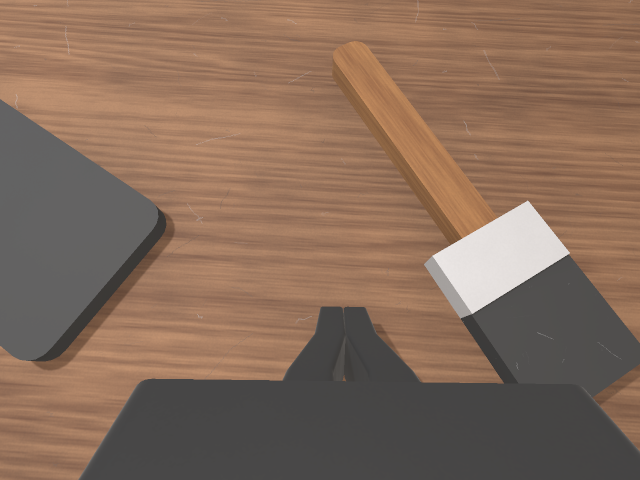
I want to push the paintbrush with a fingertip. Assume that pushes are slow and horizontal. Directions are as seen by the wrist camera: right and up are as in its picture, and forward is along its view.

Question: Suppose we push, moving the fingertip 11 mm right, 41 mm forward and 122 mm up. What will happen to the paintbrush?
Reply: It slides, and turns clockwise by about 10° (seen from above).
